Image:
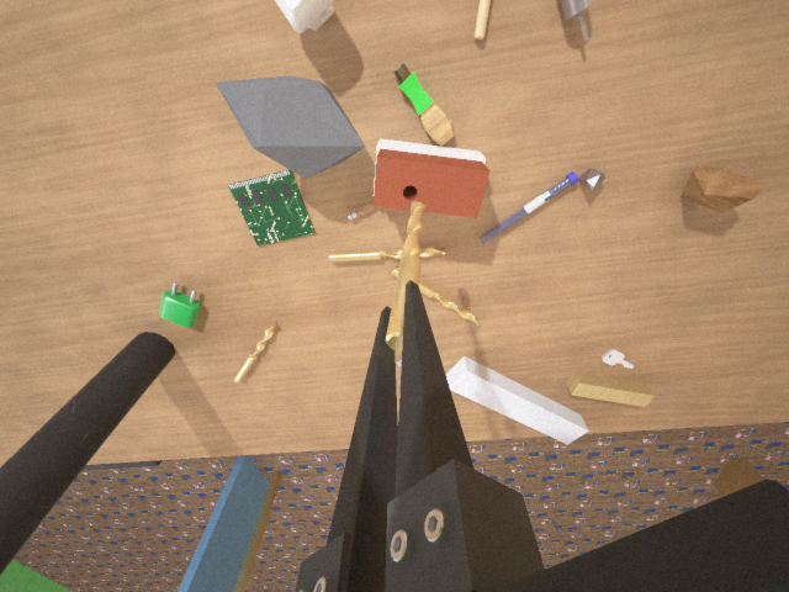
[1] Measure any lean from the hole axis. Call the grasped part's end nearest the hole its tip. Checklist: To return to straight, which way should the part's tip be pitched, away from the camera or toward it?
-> The tip should be pitched 6° away from the camera.
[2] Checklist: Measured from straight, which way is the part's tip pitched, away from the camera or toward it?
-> The tip is pitched 6° toward the camera.
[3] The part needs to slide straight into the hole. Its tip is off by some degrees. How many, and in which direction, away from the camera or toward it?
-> 6 degrees, toward the camera.
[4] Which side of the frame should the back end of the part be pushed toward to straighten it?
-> Right
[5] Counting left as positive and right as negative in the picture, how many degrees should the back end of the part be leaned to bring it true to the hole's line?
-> -5°
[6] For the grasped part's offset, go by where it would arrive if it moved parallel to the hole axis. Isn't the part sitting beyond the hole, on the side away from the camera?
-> No
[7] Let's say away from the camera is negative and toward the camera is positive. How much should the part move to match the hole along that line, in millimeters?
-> -3.4 mm
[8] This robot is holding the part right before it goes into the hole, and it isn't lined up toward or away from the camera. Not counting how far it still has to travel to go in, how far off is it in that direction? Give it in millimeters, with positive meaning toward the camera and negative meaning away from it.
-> +3.4 mm
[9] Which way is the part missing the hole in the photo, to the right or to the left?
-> It's missing it to the right.
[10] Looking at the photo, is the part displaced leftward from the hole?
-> No
